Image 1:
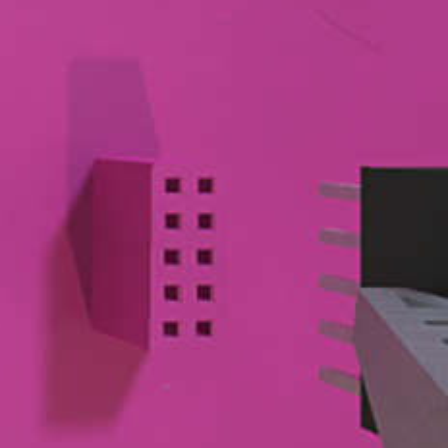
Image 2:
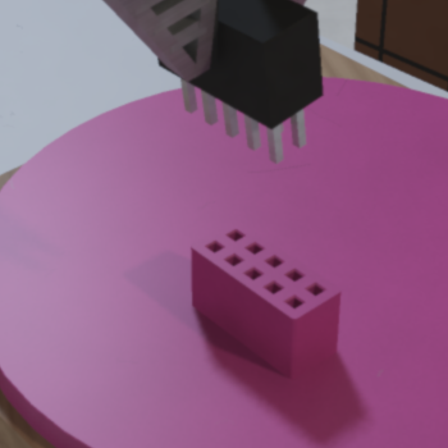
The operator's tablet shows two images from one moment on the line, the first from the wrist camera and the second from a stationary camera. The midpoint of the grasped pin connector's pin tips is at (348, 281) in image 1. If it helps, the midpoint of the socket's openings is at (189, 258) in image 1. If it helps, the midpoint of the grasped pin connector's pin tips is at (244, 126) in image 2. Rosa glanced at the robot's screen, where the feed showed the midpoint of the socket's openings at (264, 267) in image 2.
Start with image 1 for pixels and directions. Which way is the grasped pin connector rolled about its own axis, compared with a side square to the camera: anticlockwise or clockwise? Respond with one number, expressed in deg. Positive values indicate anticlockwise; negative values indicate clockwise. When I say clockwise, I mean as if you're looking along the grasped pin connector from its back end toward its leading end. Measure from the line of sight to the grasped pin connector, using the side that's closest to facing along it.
+12

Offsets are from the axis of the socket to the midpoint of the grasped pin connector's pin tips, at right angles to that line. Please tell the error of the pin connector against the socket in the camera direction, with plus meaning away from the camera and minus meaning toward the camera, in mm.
-4 mm

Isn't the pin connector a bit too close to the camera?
Yes

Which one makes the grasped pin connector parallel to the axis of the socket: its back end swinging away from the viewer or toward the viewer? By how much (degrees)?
8 degrees away

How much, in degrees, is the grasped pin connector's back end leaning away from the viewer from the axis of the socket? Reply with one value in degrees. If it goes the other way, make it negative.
-8

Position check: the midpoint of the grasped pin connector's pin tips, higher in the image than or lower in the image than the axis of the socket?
Higher

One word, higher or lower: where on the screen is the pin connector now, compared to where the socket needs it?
higher
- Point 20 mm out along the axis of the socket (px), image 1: (302, 282)
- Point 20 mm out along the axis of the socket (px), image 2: (266, 174)
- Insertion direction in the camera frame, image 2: [0.04, 0.83, 0.56]
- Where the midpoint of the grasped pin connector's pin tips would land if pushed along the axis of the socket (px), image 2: (242, 270)
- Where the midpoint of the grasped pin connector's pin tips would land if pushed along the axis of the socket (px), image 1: (166, 244)

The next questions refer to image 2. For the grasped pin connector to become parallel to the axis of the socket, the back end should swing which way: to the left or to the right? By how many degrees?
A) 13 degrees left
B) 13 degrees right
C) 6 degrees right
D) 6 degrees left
C

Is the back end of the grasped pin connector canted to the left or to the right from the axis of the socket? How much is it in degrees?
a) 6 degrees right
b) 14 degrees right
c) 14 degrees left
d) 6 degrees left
d

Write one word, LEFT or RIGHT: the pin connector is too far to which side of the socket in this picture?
LEFT
